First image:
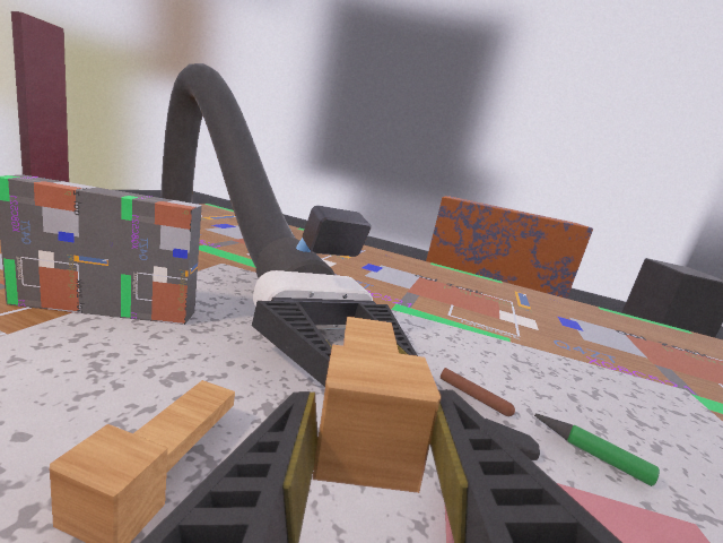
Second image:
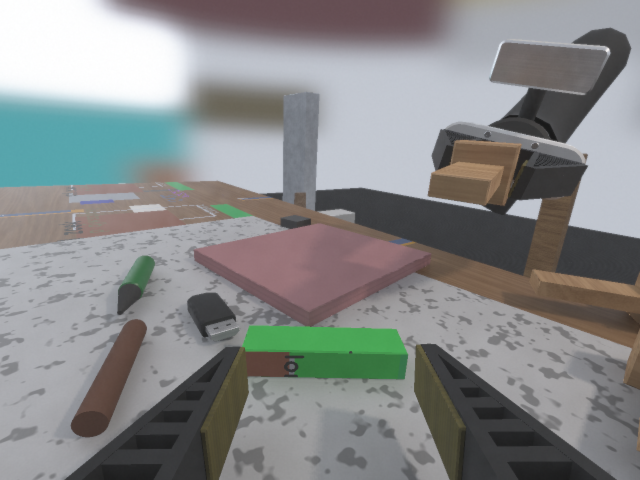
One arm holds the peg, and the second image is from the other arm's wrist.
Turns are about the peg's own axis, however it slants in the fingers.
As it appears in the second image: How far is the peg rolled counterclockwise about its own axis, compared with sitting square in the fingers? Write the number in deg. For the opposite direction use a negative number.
10.2

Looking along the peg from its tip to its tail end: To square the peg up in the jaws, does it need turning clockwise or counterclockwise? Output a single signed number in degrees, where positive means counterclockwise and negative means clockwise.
-10.2

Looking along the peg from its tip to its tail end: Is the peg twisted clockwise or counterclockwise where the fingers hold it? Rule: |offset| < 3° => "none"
Counterclockwise

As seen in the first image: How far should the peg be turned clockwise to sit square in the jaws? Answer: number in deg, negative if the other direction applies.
-10.2
